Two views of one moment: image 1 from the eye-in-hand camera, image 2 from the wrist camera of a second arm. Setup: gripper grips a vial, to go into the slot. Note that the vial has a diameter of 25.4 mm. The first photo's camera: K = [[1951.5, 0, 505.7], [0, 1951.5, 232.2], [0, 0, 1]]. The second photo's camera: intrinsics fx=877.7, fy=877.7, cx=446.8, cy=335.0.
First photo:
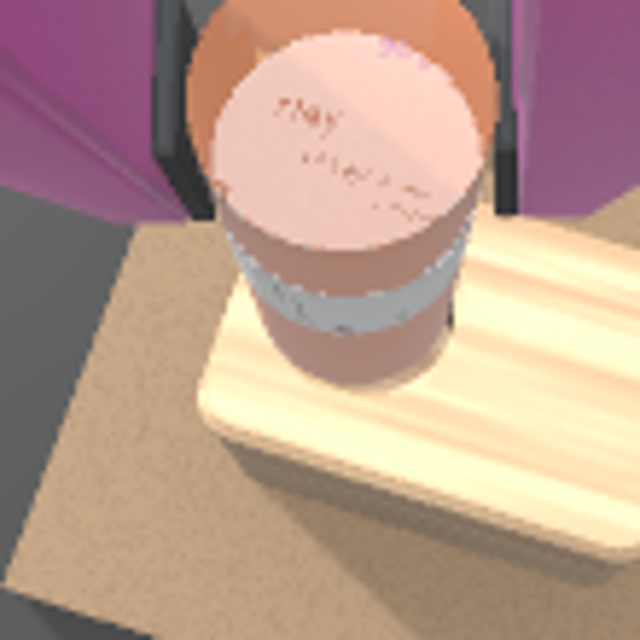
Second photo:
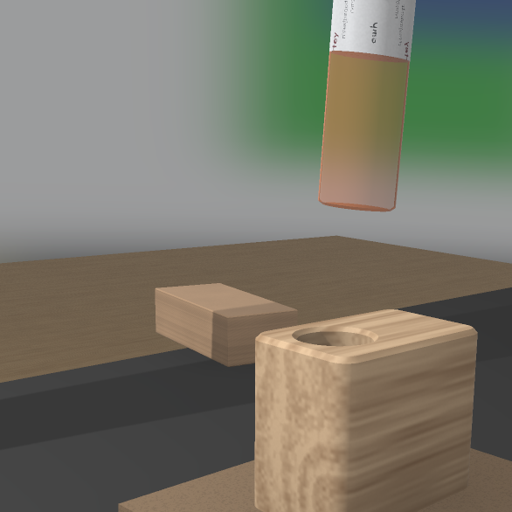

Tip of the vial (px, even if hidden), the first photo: [354, 287]
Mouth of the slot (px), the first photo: [368, 306]
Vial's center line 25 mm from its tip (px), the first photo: [352, 252]
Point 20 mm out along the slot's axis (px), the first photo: [364, 277]
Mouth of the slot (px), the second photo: [335, 335]
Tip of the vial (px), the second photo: [356, 206]
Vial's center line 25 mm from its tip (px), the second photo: [363, 128]
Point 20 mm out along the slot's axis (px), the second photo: [336, 277]
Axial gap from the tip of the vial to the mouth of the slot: 4.43 cm
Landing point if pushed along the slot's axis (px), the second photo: [352, 338]
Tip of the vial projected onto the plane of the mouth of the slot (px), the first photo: [366, 350]
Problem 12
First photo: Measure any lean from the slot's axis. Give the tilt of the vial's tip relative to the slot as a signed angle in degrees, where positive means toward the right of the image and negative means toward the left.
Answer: -2°
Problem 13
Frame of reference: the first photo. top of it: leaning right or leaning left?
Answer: right
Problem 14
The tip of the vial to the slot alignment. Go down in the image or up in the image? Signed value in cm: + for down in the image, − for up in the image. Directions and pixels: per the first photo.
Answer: -0.67
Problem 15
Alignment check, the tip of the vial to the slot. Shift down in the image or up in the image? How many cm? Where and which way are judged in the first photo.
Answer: 0.67 cm up
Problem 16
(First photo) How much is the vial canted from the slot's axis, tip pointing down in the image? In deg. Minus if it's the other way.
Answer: -3
